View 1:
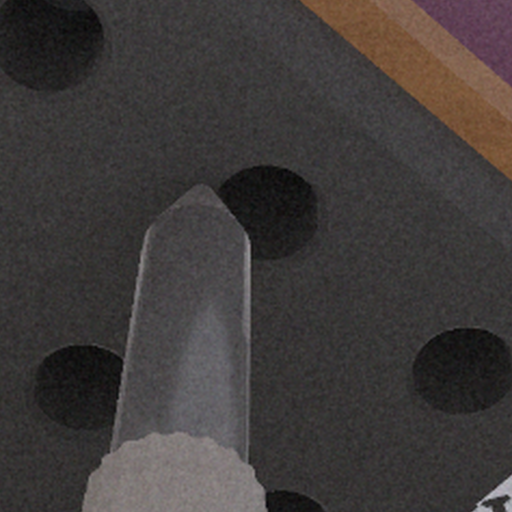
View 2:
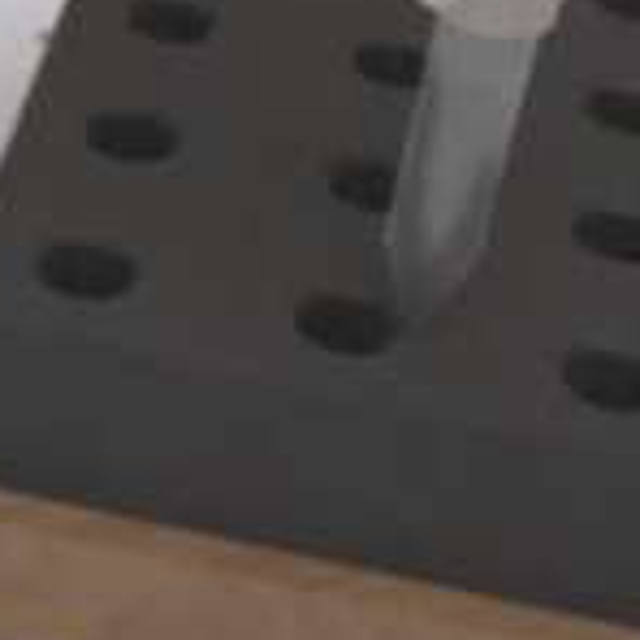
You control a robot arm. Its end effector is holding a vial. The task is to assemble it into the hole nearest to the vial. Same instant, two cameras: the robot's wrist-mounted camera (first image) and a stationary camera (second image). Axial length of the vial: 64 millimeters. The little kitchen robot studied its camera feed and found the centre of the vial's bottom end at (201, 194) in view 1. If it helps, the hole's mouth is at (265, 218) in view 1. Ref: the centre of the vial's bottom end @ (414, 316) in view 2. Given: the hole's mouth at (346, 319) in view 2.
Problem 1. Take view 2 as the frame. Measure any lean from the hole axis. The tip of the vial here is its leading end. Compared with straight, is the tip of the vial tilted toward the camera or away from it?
The tip is tilted 2° toward the camera.
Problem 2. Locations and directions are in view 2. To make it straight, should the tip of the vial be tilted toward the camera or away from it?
The tip should be tilted 2° away from the camera.
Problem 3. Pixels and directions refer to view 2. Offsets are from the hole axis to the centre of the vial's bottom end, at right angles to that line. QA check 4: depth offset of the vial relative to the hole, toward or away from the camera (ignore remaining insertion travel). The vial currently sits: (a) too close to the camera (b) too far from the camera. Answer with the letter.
b
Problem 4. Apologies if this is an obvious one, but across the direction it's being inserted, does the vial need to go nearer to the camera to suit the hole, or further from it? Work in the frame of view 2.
nearer
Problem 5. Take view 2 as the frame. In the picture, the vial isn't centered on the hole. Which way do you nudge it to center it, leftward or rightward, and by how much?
Leftward, 9.2 mm
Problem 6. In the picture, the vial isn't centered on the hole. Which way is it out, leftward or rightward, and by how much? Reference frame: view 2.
Rightward, 9.2 mm
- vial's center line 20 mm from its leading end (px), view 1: (193, 293)
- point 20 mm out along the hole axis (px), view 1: (271, 314)
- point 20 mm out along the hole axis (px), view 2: (373, 203)
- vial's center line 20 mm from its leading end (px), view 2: (444, 197)
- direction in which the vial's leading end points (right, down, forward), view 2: [-0.09, 0.78, 0.62]
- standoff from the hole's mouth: 0.0012 m
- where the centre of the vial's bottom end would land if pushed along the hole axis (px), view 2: (412, 323)
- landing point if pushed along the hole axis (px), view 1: (201, 189)
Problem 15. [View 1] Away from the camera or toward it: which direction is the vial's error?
Toward the camera.
